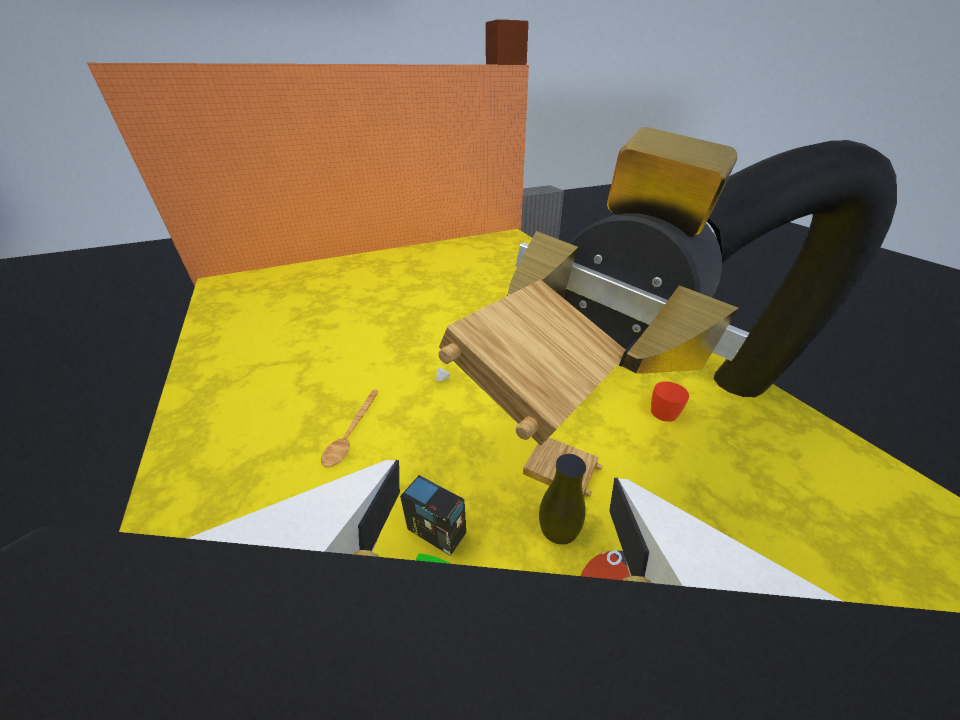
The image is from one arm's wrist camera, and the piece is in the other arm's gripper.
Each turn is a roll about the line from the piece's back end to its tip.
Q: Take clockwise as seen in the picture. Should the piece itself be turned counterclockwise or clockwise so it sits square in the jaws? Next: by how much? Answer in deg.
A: 16° counterclockwise
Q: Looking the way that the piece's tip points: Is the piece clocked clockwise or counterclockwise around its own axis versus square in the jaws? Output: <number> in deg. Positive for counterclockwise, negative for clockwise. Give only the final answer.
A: 16
